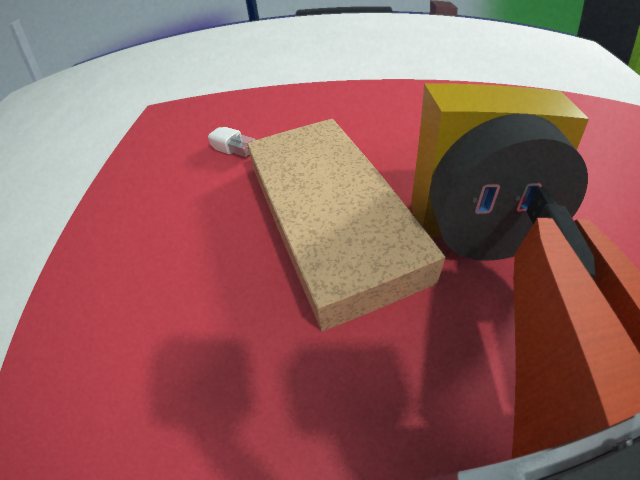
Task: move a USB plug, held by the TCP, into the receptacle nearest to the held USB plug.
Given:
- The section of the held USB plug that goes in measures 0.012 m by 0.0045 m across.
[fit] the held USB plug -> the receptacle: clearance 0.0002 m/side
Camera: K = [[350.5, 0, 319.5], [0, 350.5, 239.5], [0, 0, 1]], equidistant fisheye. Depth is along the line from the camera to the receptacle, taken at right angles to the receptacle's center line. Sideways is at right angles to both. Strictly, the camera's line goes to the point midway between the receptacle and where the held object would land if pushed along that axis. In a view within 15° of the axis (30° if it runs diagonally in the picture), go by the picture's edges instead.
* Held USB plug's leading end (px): [536, 199]
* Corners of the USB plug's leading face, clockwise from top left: [537, 185], [546, 187], [535, 212], [525, 210]
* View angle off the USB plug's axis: 45°
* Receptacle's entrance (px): [529, 197]
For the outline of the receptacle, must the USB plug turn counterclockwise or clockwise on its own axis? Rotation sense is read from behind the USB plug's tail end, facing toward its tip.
Counterclockwise
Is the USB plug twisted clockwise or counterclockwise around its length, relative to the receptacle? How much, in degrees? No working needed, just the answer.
Clockwise, 6°
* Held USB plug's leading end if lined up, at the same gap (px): [532, 203]
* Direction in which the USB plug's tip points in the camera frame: [0.09, -0.69, 0.71]
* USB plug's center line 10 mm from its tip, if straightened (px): [547, 218]
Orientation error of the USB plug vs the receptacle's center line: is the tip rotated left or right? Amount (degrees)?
Right, 1°
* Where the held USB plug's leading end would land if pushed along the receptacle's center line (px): [533, 193]
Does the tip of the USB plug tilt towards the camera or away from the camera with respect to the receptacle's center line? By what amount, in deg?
Away, 8°
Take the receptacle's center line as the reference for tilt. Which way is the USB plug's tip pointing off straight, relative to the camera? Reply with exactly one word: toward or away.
away
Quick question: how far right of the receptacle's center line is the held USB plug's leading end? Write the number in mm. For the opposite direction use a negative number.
2
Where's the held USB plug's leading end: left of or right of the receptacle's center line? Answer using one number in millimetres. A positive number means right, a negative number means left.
2
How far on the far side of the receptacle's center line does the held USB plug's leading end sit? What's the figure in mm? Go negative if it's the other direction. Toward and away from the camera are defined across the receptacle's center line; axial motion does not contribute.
-1
